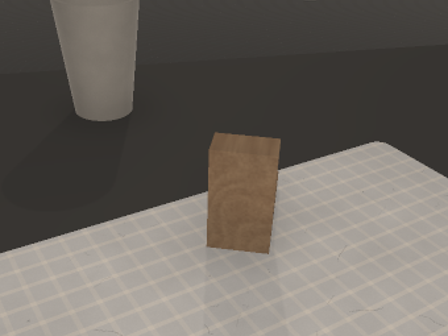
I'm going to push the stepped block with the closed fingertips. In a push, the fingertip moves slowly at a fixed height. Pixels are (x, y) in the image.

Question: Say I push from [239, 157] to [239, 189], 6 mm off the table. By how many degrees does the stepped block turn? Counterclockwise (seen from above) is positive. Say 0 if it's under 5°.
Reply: 0
